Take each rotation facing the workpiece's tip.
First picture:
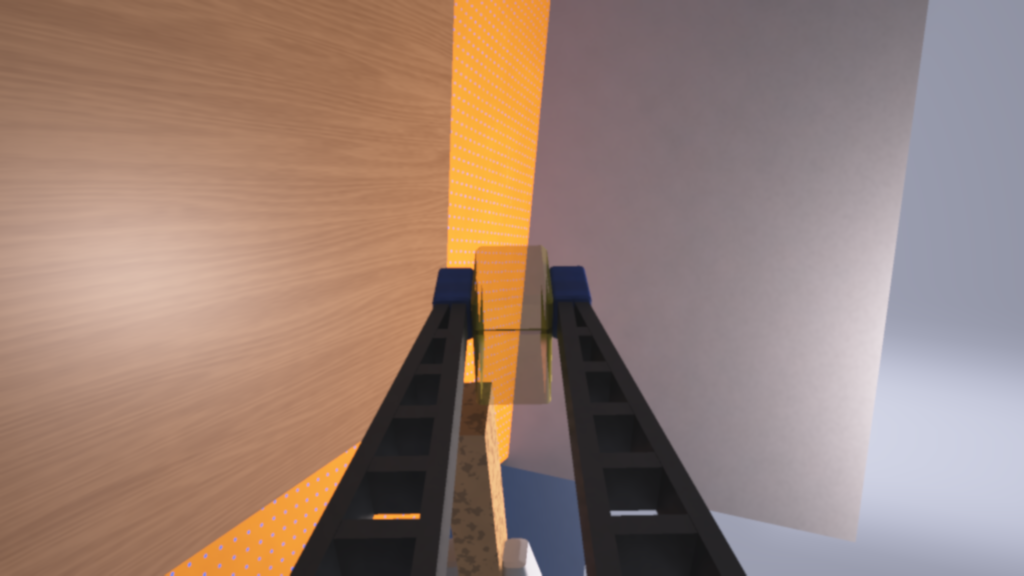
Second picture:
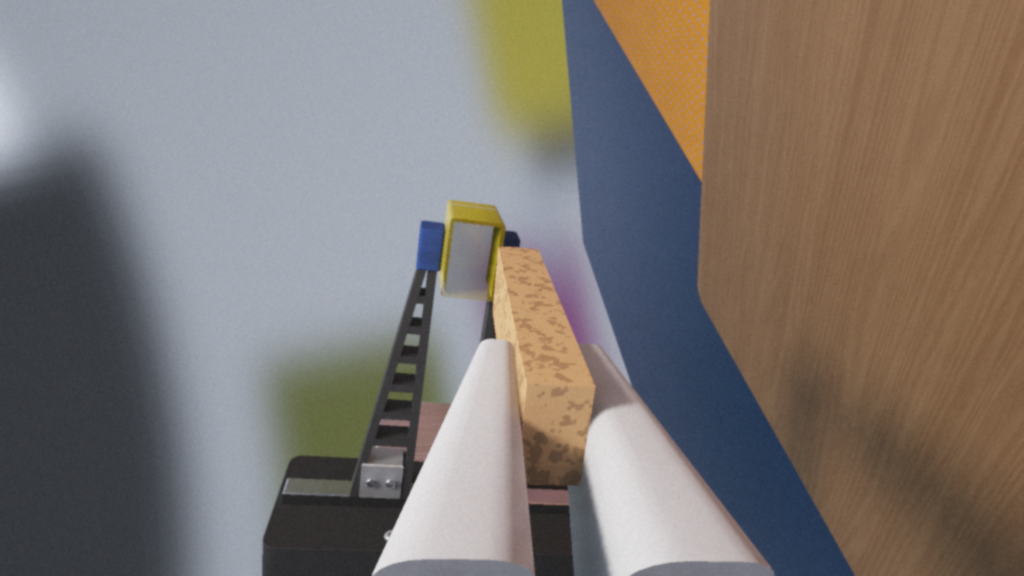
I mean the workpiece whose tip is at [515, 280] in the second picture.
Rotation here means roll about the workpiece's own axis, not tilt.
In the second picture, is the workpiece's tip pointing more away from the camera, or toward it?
away
